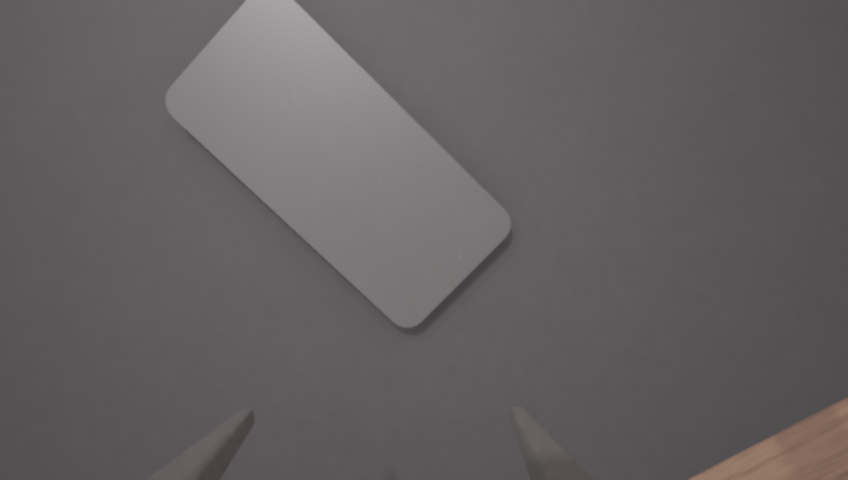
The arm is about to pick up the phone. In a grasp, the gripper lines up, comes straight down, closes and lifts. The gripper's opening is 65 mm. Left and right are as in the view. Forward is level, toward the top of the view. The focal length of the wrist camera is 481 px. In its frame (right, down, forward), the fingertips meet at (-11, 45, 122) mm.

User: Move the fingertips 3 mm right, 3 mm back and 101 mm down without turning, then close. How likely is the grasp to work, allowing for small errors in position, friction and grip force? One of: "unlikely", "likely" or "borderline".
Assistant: unlikely
